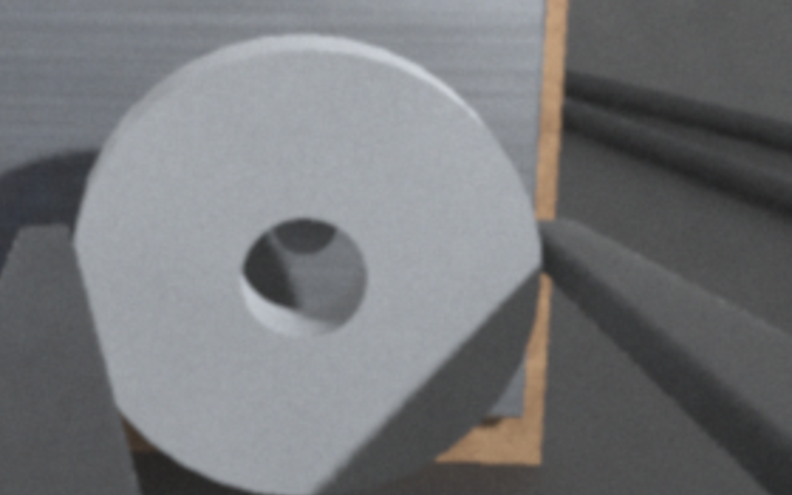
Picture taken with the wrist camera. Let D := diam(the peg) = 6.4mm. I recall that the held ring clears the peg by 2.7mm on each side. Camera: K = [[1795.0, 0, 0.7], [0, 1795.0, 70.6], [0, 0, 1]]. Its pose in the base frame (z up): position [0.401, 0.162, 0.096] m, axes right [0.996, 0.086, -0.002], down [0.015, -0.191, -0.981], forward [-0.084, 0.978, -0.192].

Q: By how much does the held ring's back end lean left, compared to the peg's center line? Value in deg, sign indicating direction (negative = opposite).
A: 0
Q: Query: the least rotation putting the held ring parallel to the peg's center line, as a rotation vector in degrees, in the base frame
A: [0, 0, 0]
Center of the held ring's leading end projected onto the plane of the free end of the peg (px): (295,245)
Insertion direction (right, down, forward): [0.09, -0.19, 0.98]
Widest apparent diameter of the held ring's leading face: 447 px
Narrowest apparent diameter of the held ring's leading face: 423 px
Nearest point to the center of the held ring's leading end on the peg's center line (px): (307,230)
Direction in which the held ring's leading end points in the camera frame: [0.09, -0.19, 0.98]
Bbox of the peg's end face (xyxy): [273, 193, 337, 254]
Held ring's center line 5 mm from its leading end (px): (301,267)
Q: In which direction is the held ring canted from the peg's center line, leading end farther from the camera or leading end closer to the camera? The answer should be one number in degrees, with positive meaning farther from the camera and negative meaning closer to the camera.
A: 0
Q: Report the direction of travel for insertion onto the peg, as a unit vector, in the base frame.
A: [0.00, 1.00, 0.00]
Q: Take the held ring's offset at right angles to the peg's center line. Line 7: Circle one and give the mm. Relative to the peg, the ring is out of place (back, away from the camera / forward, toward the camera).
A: Back, away from the camera, 1.9 mm
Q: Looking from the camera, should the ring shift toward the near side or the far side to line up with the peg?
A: Near side
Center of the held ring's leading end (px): (297,252)
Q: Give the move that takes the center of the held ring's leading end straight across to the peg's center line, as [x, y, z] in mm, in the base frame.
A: [0.9, 0.0, 2.3]
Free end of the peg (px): (305,224)
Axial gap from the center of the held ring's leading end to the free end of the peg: 2.3 mm
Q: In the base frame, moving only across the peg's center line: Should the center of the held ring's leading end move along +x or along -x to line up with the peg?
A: +x
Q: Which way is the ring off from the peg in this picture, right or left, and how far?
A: Left, 1.5 mm
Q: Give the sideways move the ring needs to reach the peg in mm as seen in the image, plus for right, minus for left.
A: +1.5 mm
